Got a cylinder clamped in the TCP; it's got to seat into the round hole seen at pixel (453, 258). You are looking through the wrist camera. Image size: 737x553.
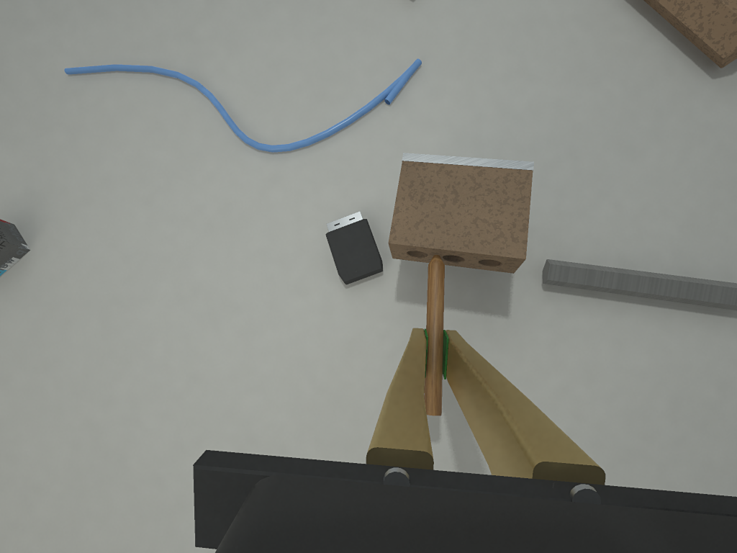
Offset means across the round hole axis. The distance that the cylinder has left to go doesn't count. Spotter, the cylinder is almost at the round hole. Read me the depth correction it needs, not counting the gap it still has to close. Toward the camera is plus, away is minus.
-3.1 mm
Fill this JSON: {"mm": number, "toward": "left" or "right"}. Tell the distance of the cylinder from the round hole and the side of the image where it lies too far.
{"mm": 8.1, "toward": "left"}
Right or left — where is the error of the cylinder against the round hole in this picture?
Left
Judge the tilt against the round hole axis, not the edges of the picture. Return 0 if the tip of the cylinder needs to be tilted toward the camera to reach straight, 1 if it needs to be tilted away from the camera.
1
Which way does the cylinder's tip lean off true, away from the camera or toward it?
Toward
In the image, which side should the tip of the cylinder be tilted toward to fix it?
Right
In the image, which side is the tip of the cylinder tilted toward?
Left
